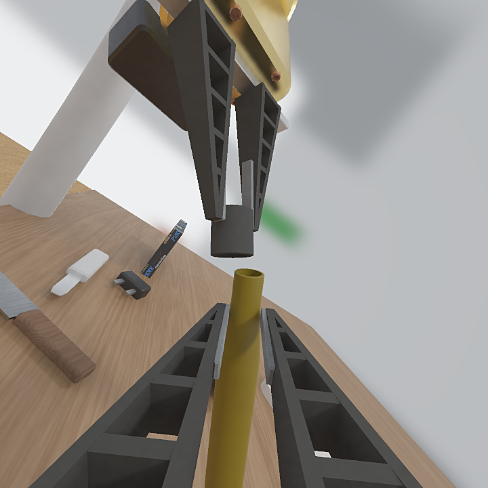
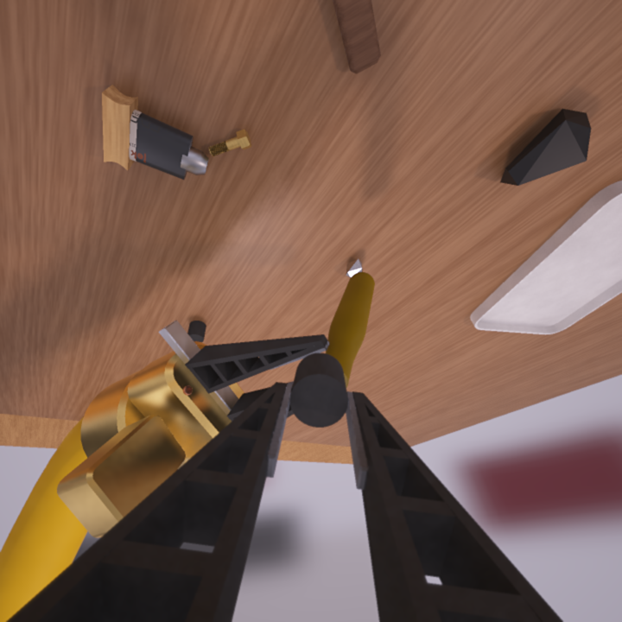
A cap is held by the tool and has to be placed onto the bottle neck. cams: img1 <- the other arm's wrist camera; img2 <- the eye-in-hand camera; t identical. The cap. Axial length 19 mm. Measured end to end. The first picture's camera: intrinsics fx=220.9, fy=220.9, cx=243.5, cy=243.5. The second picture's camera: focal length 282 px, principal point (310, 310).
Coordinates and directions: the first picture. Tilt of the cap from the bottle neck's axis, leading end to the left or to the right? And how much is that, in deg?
7° right
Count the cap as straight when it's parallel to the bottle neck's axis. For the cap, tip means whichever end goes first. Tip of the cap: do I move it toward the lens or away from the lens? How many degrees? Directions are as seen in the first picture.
Away from the lens, 19°
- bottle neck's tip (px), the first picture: (249, 272)
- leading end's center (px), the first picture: (232, 255)
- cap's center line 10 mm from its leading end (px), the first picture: (232, 232)
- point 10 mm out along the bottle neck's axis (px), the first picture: (252, 249)
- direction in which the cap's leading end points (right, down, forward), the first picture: [0.00, 0.99, -0.17]
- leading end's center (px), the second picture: (319, 375)
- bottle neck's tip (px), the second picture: (332, 380)
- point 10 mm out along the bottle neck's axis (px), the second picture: (327, 398)
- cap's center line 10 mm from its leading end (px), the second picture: (319, 387)
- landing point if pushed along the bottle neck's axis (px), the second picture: (323, 365)
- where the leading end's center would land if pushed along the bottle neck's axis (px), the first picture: (230, 270)
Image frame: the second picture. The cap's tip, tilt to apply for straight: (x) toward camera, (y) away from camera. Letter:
x
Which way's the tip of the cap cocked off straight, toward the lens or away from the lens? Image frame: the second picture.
Away
